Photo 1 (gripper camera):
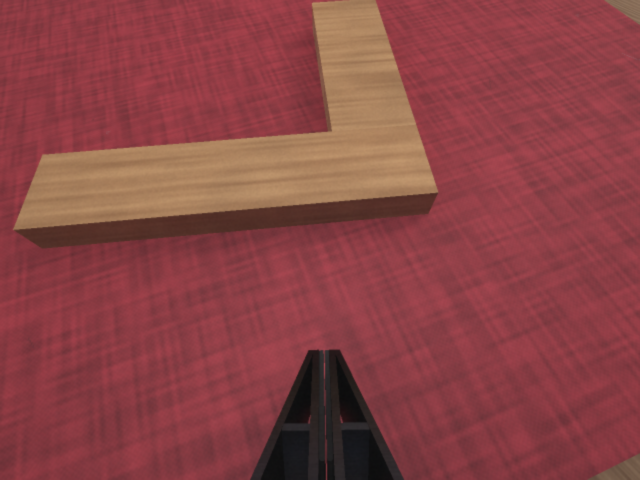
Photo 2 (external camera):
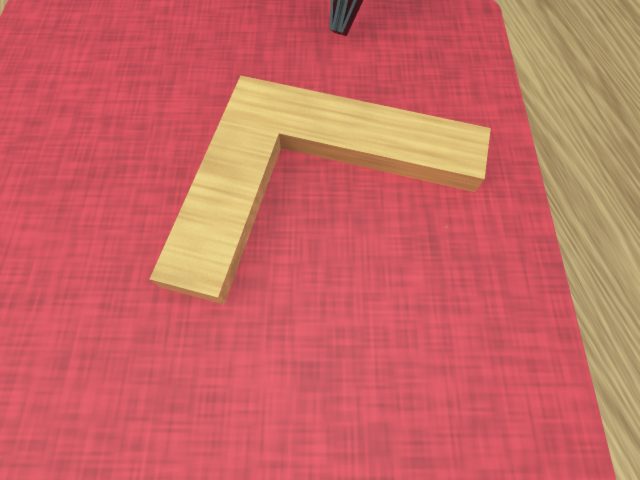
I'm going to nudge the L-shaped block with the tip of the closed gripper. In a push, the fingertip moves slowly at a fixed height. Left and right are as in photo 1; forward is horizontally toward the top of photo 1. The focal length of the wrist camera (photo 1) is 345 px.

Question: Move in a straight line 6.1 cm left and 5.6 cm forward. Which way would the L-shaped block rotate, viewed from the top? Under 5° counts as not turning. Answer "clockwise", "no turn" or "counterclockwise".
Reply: clockwise
